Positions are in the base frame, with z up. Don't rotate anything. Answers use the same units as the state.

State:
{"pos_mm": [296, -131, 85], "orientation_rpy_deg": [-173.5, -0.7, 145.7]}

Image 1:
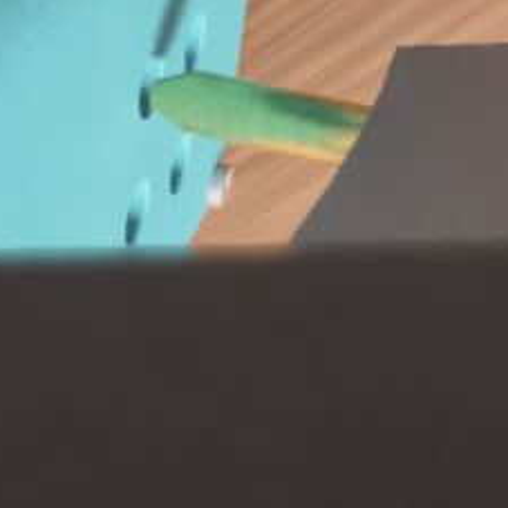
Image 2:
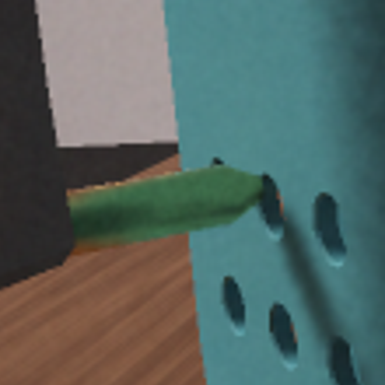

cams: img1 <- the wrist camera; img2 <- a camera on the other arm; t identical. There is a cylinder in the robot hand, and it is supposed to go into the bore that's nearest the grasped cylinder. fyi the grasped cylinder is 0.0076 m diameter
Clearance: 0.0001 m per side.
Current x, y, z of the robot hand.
[296, -131, 85]
